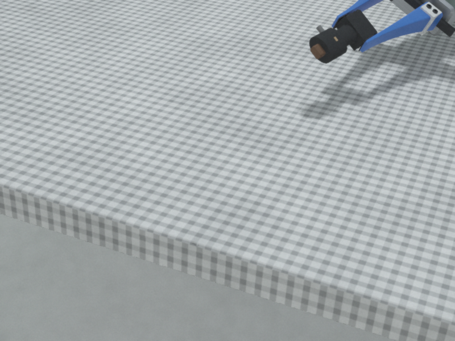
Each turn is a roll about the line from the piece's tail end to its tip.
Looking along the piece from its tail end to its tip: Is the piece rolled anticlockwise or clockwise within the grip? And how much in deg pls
14° anticlockwise
